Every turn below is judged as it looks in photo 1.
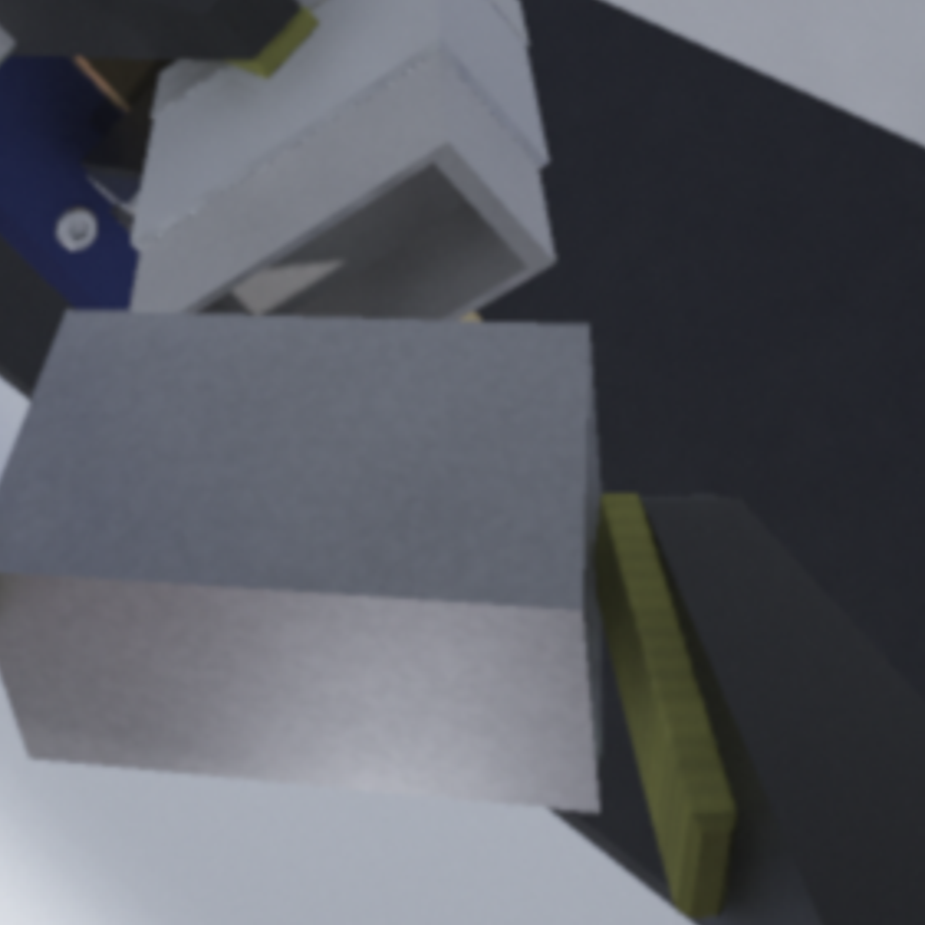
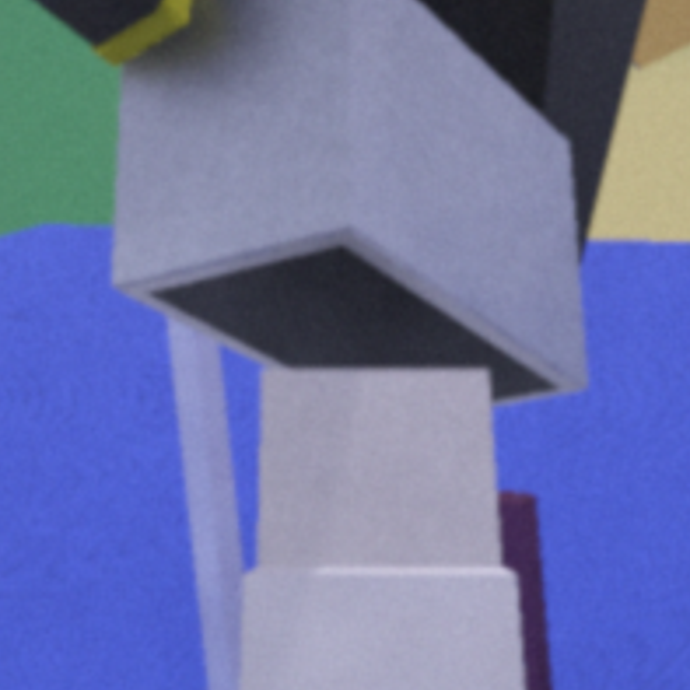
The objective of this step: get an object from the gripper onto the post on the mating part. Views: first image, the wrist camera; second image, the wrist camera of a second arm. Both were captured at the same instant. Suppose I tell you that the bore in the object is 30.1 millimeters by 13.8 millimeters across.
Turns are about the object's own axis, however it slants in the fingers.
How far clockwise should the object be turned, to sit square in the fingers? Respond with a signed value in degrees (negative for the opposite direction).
9.0
